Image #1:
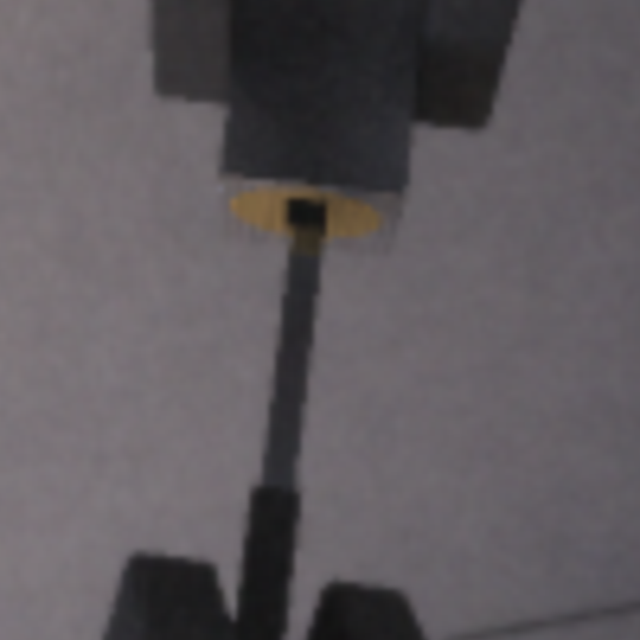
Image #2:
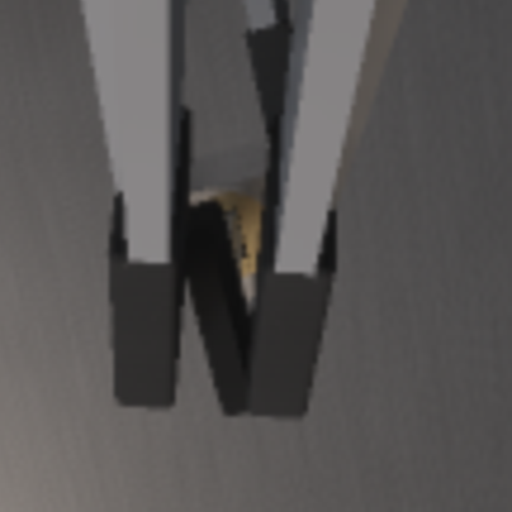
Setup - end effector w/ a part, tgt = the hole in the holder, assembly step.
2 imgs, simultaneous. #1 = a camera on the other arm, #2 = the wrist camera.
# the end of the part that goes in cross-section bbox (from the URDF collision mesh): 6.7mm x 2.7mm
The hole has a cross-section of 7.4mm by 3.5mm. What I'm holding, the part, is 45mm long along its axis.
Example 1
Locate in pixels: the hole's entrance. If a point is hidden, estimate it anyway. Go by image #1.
(305,213)
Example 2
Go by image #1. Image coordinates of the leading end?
(308,230)
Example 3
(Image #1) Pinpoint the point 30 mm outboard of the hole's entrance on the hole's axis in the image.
(266,583)
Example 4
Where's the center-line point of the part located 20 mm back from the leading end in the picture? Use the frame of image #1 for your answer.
(279,474)
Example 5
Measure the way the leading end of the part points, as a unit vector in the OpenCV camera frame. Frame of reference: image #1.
[0.12, -0.93, 0.34]
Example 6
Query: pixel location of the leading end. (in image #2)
(231,230)
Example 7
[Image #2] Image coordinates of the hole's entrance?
(230,236)
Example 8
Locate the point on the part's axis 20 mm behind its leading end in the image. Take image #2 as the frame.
(226,272)
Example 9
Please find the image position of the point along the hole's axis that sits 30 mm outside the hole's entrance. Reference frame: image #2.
(225,299)
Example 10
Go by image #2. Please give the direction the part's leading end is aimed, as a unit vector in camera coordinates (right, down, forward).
[0.06, -0.44, 0.90]
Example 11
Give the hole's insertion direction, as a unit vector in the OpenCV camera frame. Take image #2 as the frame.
[0.05, -0.42, 0.90]
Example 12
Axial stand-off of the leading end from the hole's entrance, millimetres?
1.8 mm
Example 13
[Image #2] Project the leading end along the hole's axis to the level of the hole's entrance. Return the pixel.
(231,227)
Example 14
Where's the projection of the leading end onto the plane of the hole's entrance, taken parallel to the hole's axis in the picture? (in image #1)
(310,209)
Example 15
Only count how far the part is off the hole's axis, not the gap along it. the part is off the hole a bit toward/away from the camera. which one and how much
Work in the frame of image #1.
toward, 1.2 mm
